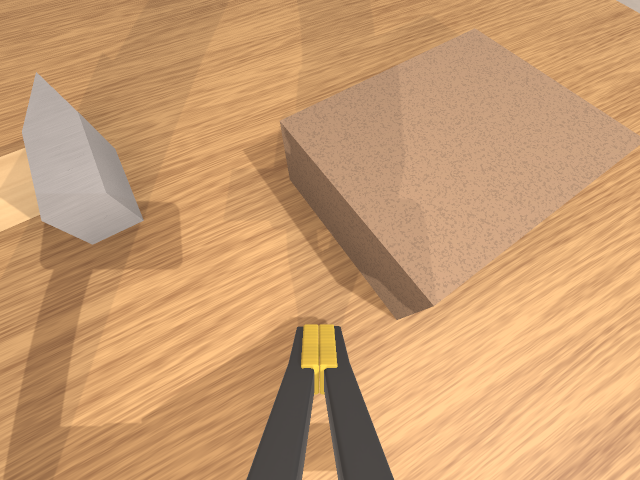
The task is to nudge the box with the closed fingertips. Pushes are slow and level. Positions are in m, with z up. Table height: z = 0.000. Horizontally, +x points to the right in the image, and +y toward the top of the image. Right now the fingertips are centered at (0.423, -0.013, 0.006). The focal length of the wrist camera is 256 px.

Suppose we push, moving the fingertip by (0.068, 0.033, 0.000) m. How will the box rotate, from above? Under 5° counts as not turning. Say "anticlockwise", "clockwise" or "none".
anticlockwise

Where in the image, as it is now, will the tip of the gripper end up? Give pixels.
(443, 273)

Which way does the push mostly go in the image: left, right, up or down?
right

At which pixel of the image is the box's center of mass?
(438, 162)

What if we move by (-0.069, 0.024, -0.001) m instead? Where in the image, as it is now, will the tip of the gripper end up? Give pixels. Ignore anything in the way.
(189, 290)
